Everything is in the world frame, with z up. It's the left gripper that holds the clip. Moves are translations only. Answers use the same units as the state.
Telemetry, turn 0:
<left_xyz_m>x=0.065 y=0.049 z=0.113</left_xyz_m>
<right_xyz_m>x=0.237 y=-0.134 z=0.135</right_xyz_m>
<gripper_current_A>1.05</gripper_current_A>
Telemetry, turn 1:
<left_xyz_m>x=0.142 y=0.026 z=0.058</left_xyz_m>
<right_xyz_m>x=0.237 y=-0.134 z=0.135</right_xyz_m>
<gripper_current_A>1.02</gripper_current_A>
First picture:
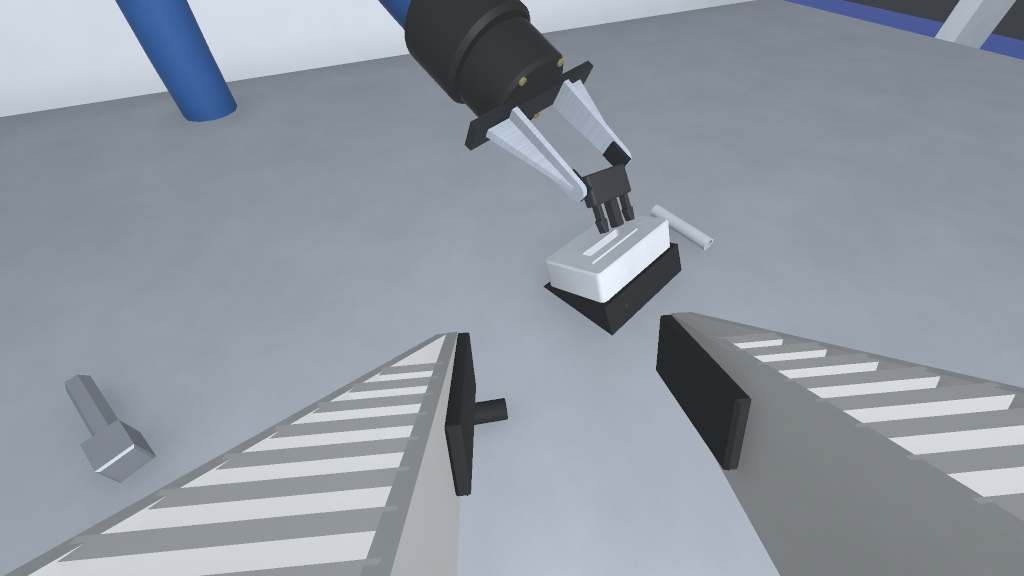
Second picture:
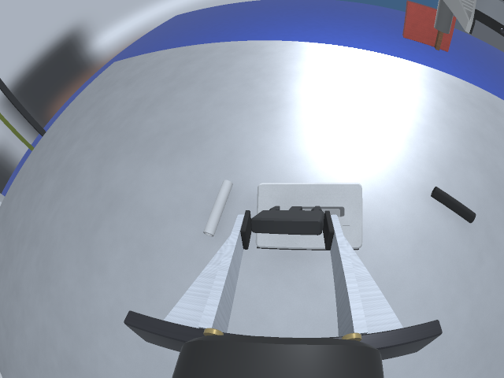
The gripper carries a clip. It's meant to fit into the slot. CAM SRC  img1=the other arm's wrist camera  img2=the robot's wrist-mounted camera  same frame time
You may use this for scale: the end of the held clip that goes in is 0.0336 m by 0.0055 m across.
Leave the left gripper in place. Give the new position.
x=0.142 y=0.026 z=0.058
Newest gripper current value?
1.02 A
